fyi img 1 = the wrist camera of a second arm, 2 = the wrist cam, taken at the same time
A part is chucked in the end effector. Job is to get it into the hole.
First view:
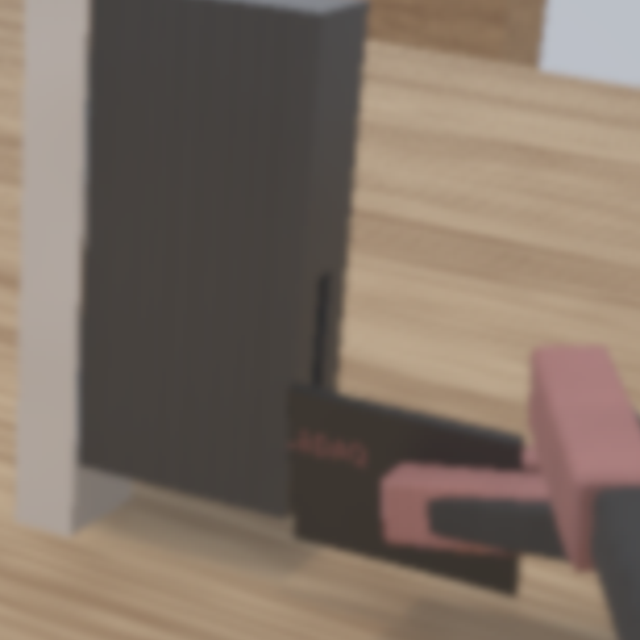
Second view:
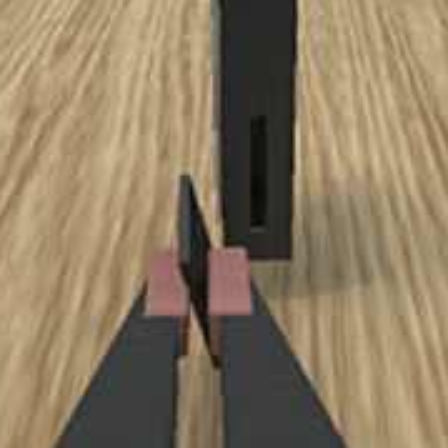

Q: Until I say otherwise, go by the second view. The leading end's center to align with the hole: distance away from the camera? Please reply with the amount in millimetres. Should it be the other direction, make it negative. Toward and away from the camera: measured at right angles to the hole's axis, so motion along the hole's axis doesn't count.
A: -9.1
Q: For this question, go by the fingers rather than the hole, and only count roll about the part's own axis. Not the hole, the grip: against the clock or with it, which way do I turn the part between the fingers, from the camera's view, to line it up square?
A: with
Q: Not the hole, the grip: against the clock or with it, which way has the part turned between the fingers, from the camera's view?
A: against
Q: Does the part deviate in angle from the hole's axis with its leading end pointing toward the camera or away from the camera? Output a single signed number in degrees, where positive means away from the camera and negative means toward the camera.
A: 0
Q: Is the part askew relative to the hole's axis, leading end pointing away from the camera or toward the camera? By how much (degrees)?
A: 0 degrees
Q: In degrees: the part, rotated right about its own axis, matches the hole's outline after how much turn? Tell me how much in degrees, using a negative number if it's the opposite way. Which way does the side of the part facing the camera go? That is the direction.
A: 14
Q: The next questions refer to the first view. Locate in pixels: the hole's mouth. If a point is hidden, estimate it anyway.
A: (318, 365)
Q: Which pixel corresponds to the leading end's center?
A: (292, 462)
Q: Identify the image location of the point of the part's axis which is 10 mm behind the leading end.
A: (361, 479)
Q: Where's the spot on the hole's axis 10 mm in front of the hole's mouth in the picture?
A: (385, 380)
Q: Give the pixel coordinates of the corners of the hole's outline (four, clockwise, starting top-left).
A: (320, 279), (330, 274), (317, 447), (307, 454)
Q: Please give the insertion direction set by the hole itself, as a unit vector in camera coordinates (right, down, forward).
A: [-0.89, -0.21, 0.40]
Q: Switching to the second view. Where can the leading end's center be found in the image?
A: (200, 224)
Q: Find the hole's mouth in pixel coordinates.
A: (257, 175)
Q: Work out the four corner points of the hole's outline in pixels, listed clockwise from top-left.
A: (249, 118), (266, 117), (265, 228), (249, 229)
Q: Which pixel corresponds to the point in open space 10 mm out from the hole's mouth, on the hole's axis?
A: (260, 199)
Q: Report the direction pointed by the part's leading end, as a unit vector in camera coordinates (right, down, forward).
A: [-0.02, -0.55, 0.83]
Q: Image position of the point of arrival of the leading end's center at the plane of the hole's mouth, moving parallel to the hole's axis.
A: (200, 218)
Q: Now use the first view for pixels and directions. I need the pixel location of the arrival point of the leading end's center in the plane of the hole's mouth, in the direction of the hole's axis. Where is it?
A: (275, 457)
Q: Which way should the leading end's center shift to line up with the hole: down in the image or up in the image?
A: Up
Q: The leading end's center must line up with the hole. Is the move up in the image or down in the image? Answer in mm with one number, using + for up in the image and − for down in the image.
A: 13.4
